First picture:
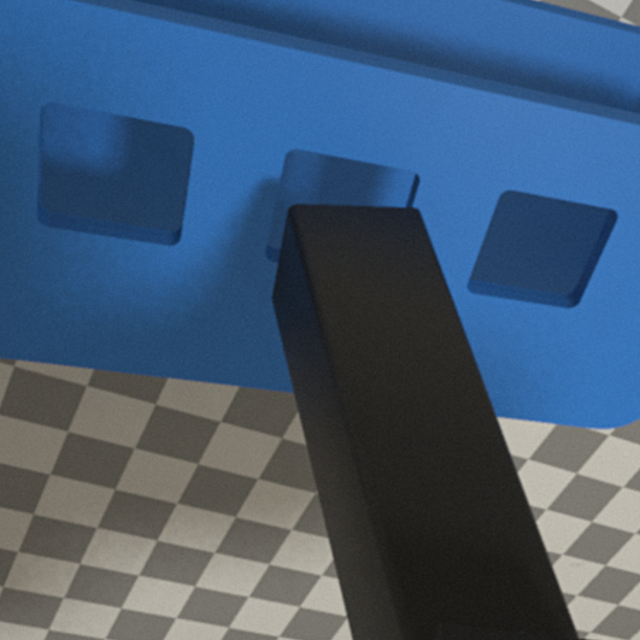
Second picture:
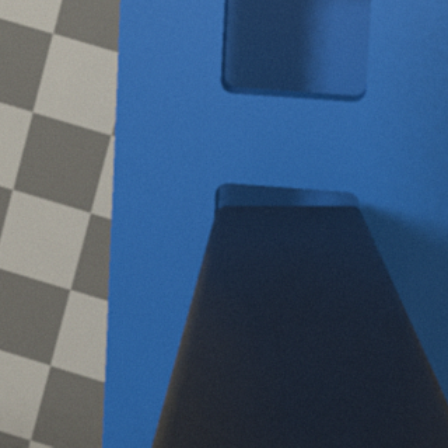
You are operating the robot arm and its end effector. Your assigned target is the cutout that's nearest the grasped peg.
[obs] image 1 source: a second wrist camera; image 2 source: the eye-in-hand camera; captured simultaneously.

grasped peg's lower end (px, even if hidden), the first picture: [343, 251]
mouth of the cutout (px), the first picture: [341, 217]
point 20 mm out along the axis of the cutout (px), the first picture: [352, 319]
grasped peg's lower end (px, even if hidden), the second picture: [288, 279]
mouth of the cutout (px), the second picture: [284, 258]
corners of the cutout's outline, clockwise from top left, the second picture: [215, 182], [360, 192], [352, 334], [209, 322]
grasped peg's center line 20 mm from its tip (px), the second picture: [291, 335]
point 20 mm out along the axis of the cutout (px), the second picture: [264, 341]
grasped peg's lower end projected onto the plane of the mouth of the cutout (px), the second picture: [292, 258]
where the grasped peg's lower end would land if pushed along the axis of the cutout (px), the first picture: [340, 224]
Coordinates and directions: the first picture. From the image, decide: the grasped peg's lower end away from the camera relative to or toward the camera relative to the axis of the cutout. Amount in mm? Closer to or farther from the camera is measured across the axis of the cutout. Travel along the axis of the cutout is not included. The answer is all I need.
away, 0.9 mm
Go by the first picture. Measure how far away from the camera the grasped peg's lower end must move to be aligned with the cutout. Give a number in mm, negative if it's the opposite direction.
-0.9
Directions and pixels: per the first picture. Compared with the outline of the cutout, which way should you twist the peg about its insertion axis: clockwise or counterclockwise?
Twist it clockwise.
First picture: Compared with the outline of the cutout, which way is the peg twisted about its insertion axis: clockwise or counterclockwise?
It's twisted counterclockwise.
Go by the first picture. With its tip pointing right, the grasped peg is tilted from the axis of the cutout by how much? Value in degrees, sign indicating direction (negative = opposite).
-8
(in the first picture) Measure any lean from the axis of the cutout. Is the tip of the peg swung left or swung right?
It's swung left.
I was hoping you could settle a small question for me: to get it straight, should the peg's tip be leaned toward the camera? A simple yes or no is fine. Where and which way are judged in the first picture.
No
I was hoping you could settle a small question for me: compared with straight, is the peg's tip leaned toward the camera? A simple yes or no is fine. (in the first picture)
Yes
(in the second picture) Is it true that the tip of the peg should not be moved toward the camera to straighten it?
No
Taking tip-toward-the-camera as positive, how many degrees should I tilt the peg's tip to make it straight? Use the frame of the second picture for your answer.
11 degrees
